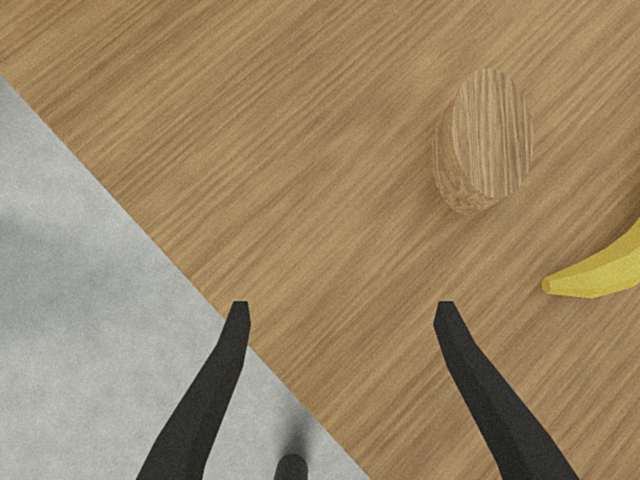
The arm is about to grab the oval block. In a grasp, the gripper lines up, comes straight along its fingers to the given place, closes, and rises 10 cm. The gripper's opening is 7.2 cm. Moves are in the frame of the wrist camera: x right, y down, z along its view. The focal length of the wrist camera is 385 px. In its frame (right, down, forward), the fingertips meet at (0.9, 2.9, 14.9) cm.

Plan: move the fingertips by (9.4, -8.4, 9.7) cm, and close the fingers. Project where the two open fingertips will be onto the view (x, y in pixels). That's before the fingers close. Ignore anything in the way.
(424, 153) and (536, 153)

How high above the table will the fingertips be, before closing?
2.0 cm

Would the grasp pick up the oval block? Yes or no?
Yes
